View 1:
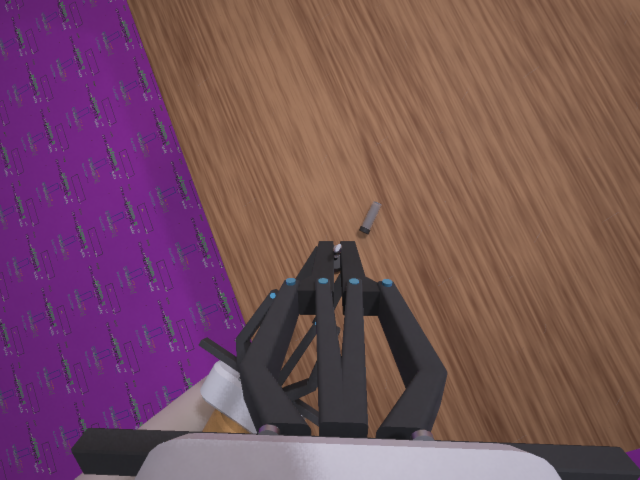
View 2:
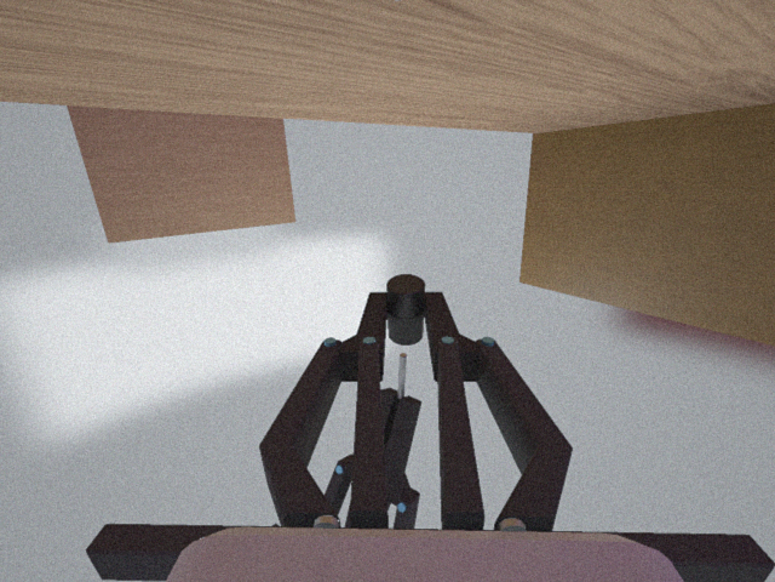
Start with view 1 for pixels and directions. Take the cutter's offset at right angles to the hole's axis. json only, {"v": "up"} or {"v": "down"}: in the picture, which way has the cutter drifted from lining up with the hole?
{"v": "down"}

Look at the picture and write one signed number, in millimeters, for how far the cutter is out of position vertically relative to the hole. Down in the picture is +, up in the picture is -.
+1.3 mm

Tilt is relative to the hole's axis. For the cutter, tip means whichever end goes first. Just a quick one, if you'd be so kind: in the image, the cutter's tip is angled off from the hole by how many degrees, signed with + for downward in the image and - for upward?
-9°

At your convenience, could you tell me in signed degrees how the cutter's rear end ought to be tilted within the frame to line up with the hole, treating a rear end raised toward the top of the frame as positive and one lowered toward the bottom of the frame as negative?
+9°
